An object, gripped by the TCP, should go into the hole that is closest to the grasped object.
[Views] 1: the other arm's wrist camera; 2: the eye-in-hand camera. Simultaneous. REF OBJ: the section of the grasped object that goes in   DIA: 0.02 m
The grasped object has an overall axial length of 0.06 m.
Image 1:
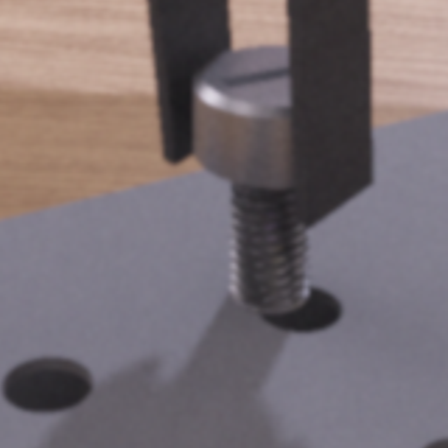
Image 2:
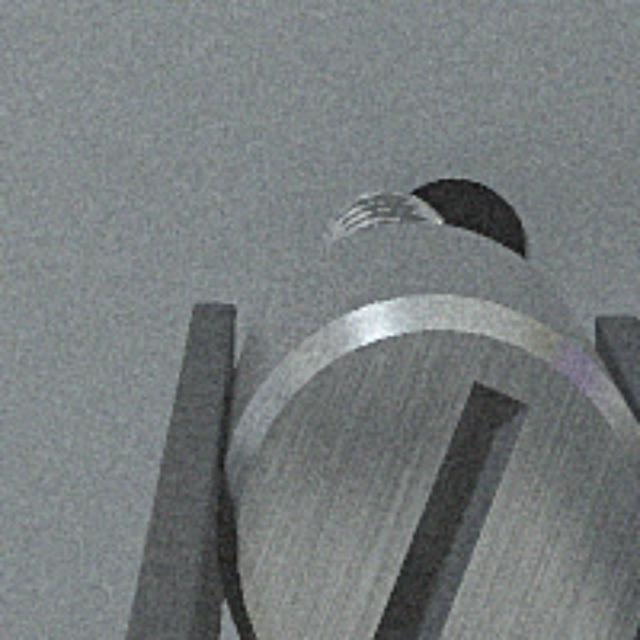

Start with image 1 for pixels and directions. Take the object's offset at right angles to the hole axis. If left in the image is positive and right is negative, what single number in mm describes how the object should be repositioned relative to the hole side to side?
-7.7 mm
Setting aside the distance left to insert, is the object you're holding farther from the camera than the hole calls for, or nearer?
Farther
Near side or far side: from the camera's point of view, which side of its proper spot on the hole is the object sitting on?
Far side
